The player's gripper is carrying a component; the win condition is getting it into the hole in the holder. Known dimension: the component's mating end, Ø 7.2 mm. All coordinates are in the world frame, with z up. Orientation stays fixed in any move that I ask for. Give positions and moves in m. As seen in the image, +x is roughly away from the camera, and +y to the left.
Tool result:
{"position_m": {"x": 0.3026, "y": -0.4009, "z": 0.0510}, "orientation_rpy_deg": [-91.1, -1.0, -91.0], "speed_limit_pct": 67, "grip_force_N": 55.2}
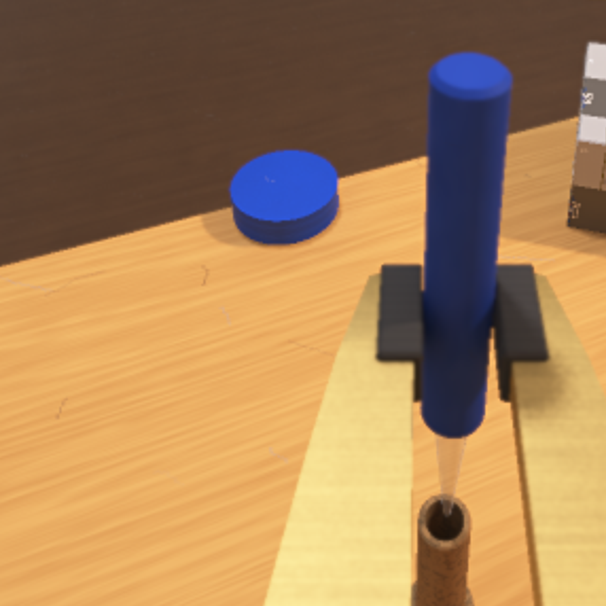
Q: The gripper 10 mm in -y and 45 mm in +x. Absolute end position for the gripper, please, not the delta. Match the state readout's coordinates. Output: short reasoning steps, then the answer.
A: Now at {"x": 0.3026, "y": -0.4009, "z": 0.0510}
Move by {"x": 0.0450, "y": -0.0100, "z": 0.0000}
x: 0.3026 + 0.0450 = 0.3476
y: -0.4009 - 0.0100 = -0.4109
z: 0.0510 + 0.0000 = 0.0510
Answer: {"x": 0.3476, "y": -0.4109, "z": 0.0510}
